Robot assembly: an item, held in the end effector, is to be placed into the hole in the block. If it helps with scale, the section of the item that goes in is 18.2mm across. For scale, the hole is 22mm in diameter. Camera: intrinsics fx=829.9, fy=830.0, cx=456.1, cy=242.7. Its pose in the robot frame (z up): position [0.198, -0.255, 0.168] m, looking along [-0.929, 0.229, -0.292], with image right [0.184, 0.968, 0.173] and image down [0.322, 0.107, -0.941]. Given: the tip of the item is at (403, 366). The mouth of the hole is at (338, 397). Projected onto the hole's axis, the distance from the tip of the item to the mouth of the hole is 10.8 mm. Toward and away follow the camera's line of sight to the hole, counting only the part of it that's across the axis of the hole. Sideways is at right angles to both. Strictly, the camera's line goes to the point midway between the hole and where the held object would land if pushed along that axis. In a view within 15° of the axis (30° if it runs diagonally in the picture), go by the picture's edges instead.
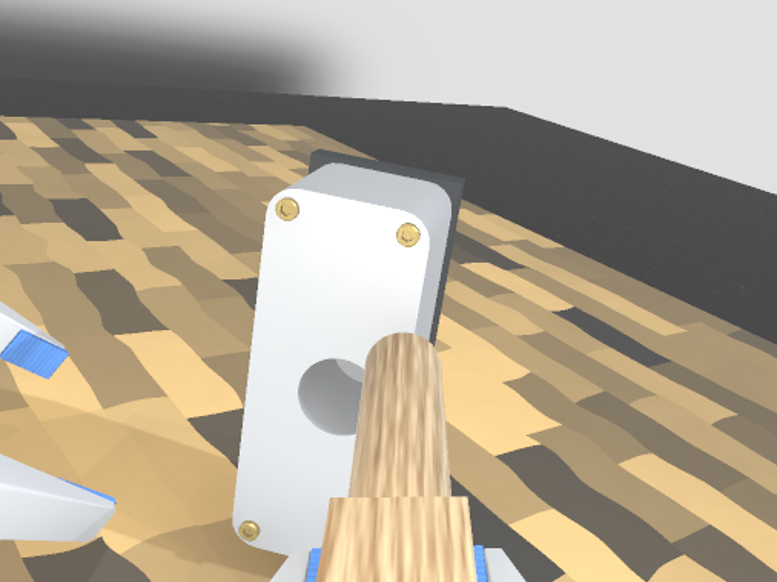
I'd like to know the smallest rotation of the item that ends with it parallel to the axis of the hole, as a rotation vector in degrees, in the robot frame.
[1, 1, -11]
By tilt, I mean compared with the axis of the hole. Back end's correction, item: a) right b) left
b
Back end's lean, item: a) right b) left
a
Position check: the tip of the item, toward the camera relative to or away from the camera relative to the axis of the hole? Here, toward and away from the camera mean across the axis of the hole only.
Toward
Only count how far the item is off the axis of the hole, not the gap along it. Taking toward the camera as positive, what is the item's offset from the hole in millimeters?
22.6 mm
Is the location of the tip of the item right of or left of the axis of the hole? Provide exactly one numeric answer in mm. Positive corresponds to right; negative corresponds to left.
10.1
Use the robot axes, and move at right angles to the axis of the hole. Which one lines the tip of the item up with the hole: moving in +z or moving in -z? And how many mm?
-z, 18.1 mm
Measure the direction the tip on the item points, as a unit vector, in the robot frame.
[-0.99, 0.14, -0.03]
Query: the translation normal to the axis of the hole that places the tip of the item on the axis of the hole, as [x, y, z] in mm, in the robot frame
[-5.6, -15.9, -18.1]
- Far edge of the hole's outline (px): (320, 429)
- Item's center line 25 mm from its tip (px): (402, 416)
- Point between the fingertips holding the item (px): (397, 574)
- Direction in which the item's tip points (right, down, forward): [-0.05, -0.28, 0.96]
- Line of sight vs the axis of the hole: 31°
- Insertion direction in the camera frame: [0.15, -0.27, 0.95]
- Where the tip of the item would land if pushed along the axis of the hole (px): (412, 348)
